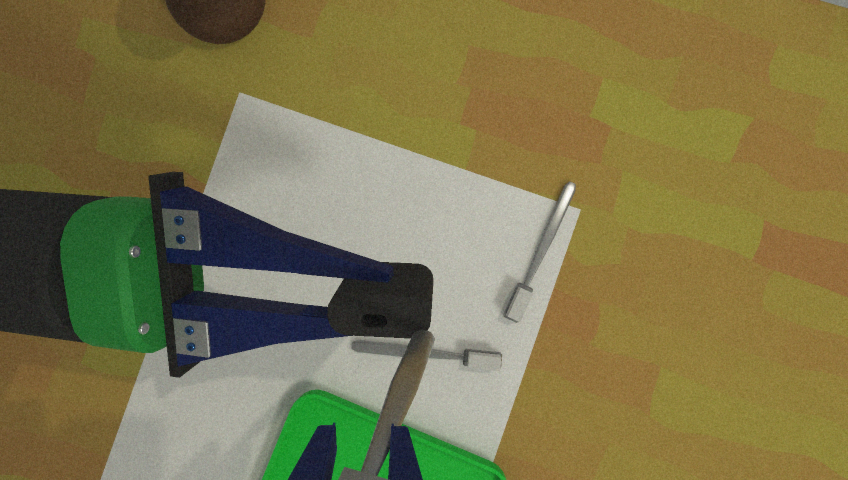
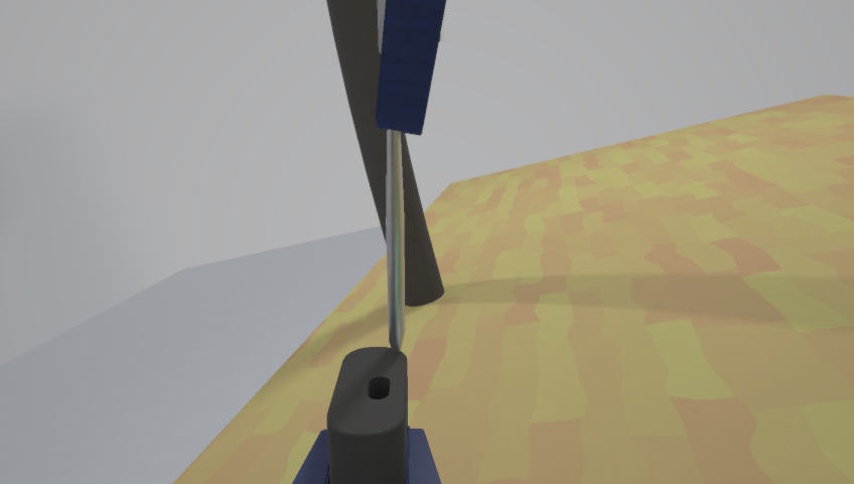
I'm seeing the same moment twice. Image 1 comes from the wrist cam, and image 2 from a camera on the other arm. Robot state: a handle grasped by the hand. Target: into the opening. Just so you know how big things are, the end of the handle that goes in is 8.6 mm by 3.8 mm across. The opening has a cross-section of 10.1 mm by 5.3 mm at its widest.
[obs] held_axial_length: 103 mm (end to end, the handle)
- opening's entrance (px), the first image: [373, 320]
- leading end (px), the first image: [425, 333]
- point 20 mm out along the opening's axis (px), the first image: [365, 345]
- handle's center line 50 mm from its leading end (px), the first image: [394, 409]
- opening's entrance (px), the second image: [378, 387]
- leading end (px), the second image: [397, 347]
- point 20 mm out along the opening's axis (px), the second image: [377, 311]
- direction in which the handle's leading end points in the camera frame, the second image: [-0.01, 0.92, 0.38]
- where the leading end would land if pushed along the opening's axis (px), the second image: [397, 349]
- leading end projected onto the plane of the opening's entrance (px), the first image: [425, 332]
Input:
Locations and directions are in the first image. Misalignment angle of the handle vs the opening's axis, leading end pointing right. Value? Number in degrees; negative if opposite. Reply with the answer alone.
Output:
8
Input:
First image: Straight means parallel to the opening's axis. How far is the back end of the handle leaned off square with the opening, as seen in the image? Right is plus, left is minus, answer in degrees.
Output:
-8°
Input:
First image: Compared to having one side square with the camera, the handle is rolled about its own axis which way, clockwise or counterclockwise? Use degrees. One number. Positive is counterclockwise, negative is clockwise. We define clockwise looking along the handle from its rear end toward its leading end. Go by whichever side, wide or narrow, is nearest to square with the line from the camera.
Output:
10
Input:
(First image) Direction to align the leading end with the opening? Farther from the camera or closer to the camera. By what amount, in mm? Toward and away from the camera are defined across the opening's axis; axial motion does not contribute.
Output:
closer, 0.3 mm
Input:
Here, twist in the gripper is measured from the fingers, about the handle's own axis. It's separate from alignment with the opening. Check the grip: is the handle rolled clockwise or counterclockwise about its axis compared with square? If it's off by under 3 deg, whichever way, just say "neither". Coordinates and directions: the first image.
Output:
clockwise
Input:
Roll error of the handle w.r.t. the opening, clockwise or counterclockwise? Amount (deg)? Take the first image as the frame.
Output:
clockwise, 8 deg
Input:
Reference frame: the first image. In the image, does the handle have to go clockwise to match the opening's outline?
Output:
No.
